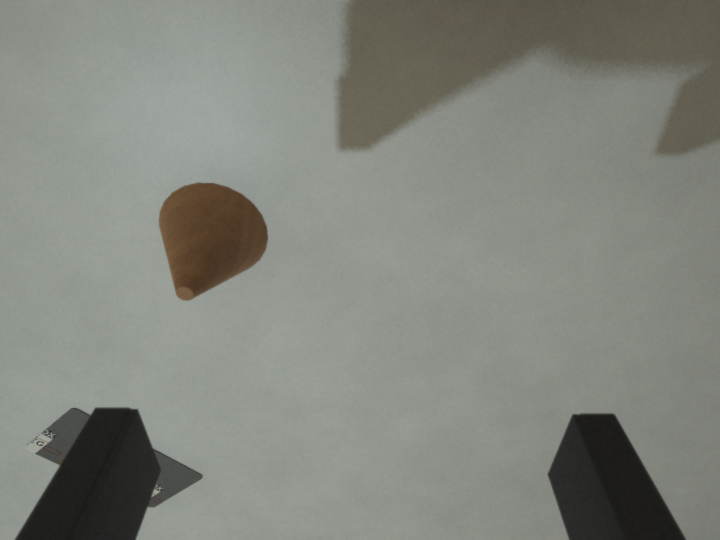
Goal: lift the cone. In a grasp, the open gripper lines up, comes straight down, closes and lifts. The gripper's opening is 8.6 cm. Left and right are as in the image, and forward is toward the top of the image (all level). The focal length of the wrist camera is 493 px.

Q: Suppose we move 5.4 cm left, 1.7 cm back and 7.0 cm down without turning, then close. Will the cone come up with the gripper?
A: Yes.

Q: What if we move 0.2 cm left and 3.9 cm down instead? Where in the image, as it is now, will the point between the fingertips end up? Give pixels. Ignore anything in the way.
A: [351, 320]

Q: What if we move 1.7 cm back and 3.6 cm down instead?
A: [357, 370]
